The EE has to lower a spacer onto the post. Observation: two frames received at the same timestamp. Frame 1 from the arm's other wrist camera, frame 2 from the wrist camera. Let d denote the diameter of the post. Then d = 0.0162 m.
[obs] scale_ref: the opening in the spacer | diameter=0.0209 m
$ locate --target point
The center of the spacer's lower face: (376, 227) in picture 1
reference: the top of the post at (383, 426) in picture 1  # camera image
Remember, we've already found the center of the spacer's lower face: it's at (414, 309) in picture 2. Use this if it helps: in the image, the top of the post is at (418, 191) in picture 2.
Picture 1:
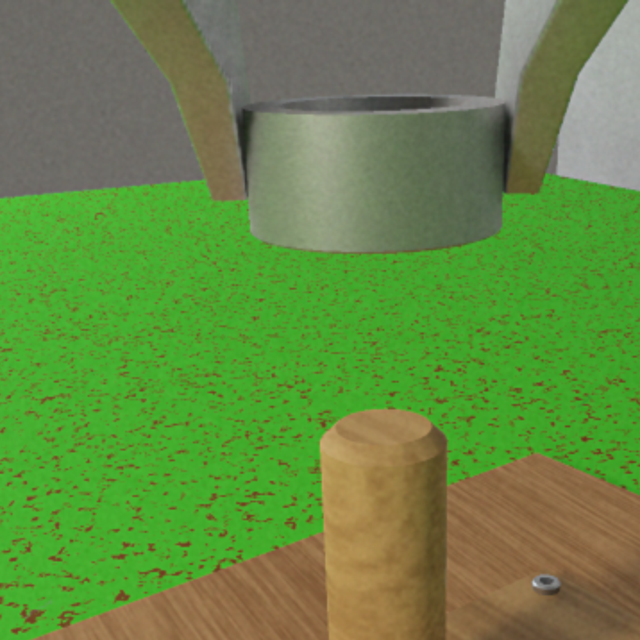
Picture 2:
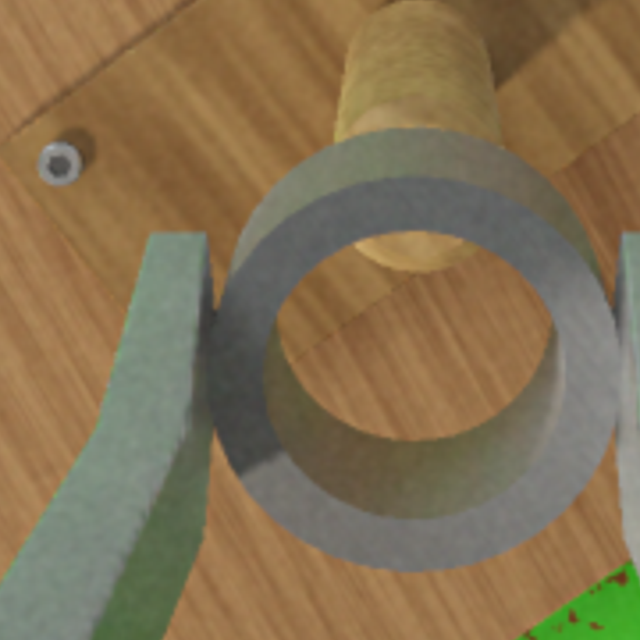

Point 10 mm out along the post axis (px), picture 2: (418, 225)
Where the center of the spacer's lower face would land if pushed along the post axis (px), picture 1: (380, 431)
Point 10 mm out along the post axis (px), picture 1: (382, 350)

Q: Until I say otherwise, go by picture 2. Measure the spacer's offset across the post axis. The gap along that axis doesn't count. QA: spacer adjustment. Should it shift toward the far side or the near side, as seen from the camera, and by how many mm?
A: Near side, 1.9 mm
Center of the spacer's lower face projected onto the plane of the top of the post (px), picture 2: (414, 211)
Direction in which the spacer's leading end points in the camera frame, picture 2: [0.00, -0.16, 0.99]
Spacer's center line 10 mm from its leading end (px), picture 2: (414, 358)
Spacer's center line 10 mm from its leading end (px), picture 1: (374, 137)
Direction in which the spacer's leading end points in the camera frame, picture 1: [0.02, 0.92, 0.38]
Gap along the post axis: 25.4 mm
